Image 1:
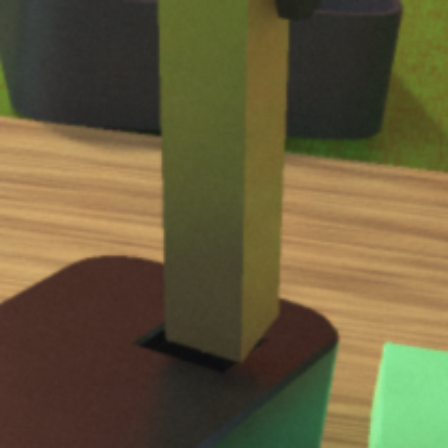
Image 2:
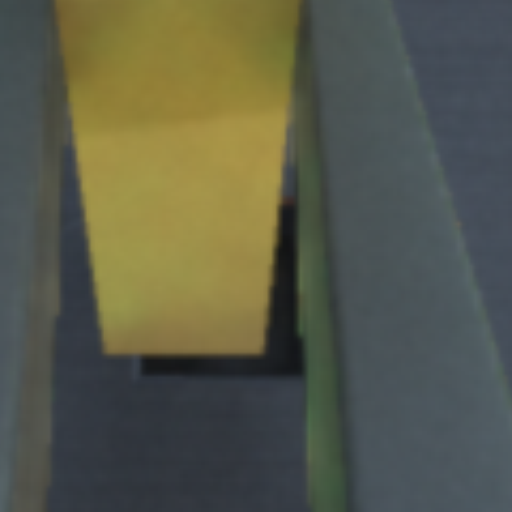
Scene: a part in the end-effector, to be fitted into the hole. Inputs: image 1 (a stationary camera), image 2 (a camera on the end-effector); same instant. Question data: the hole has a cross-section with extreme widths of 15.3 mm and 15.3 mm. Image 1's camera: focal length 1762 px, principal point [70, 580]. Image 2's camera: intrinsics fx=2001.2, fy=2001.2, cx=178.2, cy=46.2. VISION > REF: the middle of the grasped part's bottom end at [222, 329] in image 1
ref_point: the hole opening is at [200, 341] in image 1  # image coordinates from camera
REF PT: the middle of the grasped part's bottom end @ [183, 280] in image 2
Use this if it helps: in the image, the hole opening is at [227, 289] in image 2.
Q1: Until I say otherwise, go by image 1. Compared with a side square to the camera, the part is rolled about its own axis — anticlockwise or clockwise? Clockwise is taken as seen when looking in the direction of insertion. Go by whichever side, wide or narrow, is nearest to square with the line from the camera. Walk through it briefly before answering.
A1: Across its tip, its midline runs from [188, 319] to [256, 340]
Square to the camera, that would run from [184, 330] to [260, 329]
So it's rolled about 26° clockwise
So: clockwise
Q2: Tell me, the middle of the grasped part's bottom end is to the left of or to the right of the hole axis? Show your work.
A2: Tip at [222, 329], hole at [200, 341]
Gap along the axis ≈ 3.5 mm
Pushed straight in, it lands at [219, 349]
Its miss has a component of 20.3 px to the right
Scale that way ≈ 6.19 px/mm
Offset = 20.3 / 6.19 = 3.3 mm
So: right
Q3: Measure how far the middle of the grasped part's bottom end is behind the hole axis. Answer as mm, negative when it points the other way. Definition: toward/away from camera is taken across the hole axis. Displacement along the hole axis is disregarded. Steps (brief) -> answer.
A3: Tip at [222, 329], hole at [200, 341]
Gap along the axis ≈ 3.5 mm
Pushed straight in, it lands at [219, 349]
Its miss has a component of 5.4 px toward the viewer
Scale that way ≈ 2.52 px/mm
Offset = 5.4 / 2.52 = 2.1 mm
So: -2.1
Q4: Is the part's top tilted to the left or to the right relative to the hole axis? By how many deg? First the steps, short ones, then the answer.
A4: Tip at [222, 329]
50 mm back along its center line: [224, 44]
If it were straight, that would be at [266, 11]
The difference has a component of 37.2 px to the left
At about 7.03 px/mm, that's 37.2 / 7.03 = 5.3 mm
Its top leans asin(5.3 / 50) = 6° that way, so its tip points to the right
So: left, 6 deg
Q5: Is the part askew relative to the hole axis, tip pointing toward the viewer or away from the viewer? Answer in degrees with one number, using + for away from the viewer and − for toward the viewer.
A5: 15
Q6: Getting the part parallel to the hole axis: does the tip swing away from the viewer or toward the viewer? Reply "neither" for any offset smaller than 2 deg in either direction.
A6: toward
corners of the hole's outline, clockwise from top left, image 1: [136, 343], [180, 314], [262, 340], [220, 370]
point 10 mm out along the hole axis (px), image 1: [207, 283]
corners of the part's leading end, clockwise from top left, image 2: [114, 214], [253, 214], [255, 348], [112, 348]
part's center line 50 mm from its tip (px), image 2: [180, 30]
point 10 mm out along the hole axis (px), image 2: [229, 285]
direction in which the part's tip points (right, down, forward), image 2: [0.01, 0.43, 0.90]
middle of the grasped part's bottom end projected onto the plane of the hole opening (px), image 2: [183, 281]
